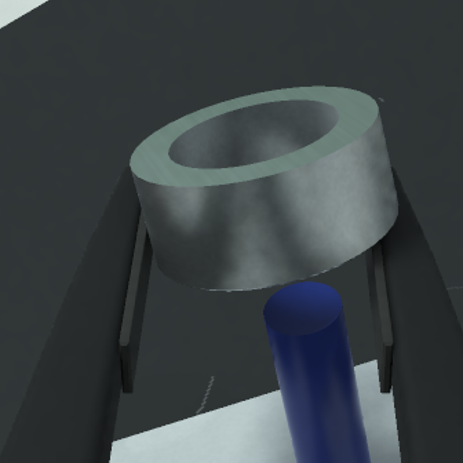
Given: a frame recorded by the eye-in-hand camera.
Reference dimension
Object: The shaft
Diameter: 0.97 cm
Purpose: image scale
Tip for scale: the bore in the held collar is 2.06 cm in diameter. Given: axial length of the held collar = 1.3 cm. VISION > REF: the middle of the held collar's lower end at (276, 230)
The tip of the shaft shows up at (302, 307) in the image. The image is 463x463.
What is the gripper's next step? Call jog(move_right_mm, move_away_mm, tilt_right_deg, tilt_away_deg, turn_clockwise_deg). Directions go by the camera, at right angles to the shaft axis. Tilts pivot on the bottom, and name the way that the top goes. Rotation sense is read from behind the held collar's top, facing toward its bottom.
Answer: jog(1.1, -4.3, 2, -13, 0)
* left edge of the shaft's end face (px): (263, 316)
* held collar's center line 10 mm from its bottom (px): (258, 154)
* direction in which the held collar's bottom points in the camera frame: [0.22, 0.94, 0.27]
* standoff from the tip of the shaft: 9.0 mm
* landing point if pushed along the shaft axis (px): (288, 287)
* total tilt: 13°
